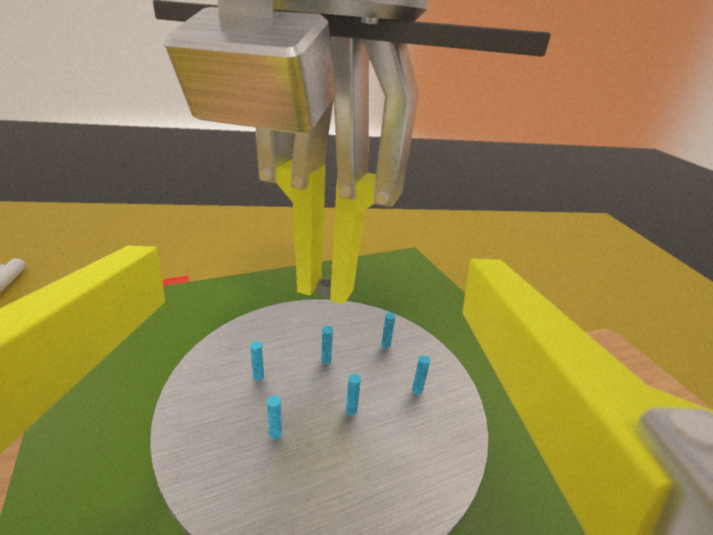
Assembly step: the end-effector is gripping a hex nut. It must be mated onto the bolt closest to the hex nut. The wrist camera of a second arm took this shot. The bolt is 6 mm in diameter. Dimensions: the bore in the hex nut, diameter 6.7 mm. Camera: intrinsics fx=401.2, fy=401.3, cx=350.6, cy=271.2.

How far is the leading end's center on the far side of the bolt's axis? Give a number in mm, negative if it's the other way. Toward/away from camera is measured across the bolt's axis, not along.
0
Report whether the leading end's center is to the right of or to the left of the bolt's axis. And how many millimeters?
Left, 1 mm
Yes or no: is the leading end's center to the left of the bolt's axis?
Yes
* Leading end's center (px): (326, 291)
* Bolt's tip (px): (327, 328)
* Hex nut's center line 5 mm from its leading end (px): (327, 283)
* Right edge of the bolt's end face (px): (333, 329)
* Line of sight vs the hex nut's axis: 55°
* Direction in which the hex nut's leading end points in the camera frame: [-0.07, 0.84, 0.53]
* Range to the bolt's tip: 21.4 cm
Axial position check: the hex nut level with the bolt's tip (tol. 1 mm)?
No
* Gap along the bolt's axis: 24 mm
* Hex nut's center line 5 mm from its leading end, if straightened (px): (327, 283)
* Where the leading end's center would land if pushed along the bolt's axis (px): (325, 328)
